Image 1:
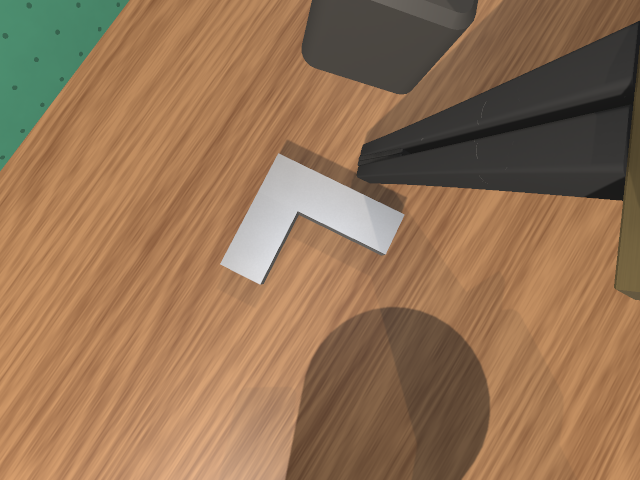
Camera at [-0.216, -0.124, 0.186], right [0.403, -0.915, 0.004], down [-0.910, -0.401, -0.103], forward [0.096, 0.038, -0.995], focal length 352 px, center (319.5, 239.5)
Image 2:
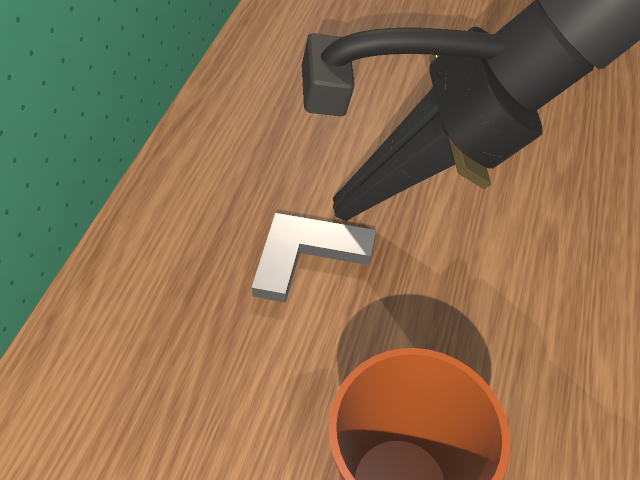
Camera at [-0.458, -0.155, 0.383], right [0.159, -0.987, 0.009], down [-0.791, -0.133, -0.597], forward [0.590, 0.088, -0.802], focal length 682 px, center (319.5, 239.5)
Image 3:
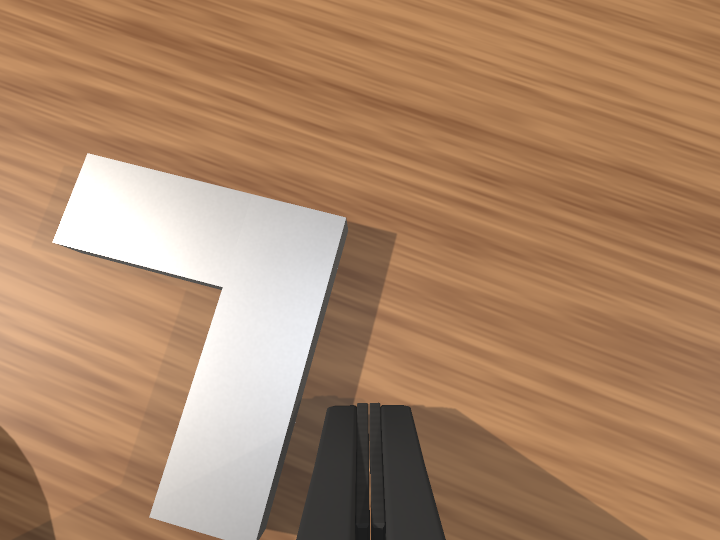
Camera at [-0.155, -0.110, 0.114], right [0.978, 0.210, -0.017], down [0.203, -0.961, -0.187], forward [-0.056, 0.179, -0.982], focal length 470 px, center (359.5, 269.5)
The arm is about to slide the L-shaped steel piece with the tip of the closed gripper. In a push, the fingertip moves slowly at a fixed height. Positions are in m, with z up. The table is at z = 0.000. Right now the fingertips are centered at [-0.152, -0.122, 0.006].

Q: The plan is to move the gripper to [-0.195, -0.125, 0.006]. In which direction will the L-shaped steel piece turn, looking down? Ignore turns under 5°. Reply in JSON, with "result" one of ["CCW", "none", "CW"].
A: {"result": "CW"}

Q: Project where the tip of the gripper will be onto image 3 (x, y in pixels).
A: [180, 392]

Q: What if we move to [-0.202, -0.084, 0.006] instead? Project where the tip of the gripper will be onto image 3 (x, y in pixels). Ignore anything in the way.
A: [200, 212]

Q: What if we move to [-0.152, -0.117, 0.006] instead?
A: [374, 393]
